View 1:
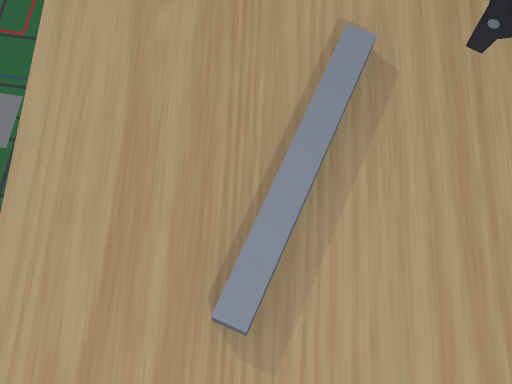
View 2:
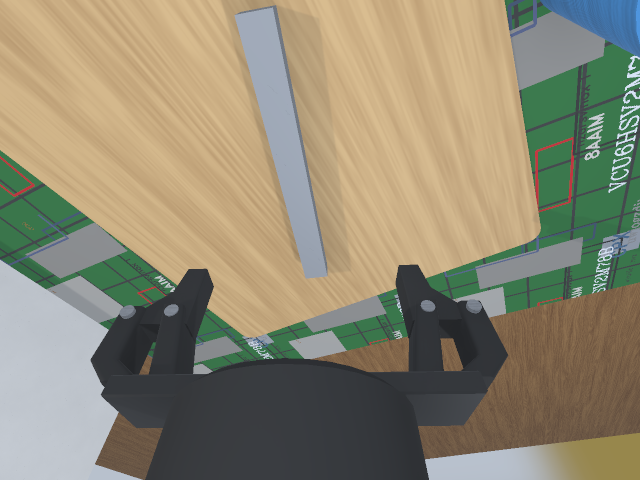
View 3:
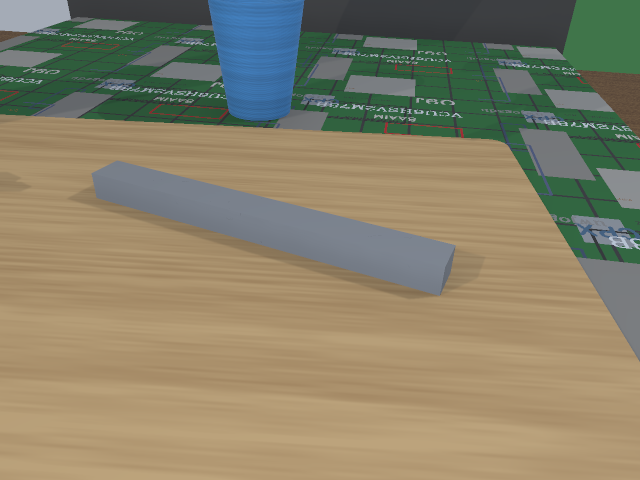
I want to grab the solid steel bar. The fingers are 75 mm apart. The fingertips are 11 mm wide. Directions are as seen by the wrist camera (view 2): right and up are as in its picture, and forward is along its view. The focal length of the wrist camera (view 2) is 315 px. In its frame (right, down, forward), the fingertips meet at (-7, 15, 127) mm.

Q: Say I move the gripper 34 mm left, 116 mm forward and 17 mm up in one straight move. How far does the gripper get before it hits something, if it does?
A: All the way
